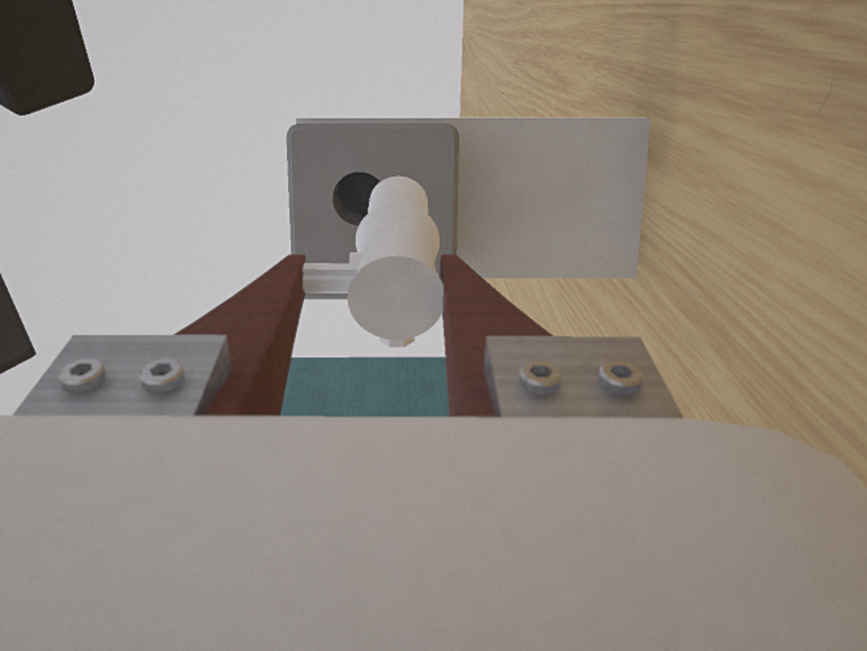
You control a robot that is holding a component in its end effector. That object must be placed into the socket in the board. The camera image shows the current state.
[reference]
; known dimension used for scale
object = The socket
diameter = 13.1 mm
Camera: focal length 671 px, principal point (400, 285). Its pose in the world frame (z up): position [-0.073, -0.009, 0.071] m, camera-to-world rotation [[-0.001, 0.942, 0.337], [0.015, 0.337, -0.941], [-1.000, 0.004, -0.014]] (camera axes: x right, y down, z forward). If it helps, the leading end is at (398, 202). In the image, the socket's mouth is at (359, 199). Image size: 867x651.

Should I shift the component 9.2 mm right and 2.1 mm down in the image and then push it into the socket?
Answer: Not yet. That move goes the wrong way. Tilt the component's rear end 15.5 degrees up in the image, pivoting on its leading end. Move the component 9.2 mm left and 2.1 mm down in the image. Then guide it straight in.

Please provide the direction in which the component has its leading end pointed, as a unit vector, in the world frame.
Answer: [-0.18, -0.98, -0.02]

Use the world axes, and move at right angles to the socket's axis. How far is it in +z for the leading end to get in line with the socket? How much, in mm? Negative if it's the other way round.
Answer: +9.2

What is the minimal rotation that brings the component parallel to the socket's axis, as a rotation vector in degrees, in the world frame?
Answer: [-1, 0, 16]

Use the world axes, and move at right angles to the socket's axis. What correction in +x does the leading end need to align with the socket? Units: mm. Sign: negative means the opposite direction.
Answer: +2.0
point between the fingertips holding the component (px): (373, 269)
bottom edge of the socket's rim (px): (359, 225)
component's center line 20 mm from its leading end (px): (397, 245)
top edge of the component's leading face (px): (398, 176)

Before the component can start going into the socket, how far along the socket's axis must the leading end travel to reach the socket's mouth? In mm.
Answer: Hard to tell when looking along the axis: probably 17 to 34 mm. A look from the side would help.
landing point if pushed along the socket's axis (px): (397, 190)
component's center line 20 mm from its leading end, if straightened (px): (399, 217)
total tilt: 15.6 degrees
